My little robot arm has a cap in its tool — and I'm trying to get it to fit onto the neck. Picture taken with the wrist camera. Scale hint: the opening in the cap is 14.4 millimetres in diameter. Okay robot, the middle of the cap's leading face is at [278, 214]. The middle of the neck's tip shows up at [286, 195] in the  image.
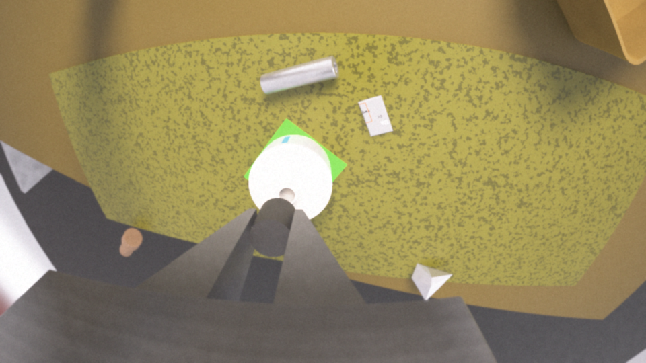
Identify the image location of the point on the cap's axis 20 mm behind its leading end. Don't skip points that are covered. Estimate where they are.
[272, 233]
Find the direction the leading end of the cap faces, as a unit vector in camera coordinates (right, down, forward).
[0.00, -0.34, 0.94]
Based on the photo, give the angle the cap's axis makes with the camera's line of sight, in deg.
27 degrees
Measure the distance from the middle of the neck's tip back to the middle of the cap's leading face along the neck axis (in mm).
38 mm
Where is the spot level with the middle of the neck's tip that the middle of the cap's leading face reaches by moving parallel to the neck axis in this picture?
[286, 188]
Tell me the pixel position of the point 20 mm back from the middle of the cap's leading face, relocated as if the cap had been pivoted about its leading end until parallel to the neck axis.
[272, 233]
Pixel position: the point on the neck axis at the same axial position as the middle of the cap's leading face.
[278, 222]
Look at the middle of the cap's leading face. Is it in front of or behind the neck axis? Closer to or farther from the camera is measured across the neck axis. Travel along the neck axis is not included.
in front
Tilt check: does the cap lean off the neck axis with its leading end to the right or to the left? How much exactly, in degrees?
0 degrees
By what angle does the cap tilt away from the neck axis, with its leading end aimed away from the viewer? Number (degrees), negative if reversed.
0
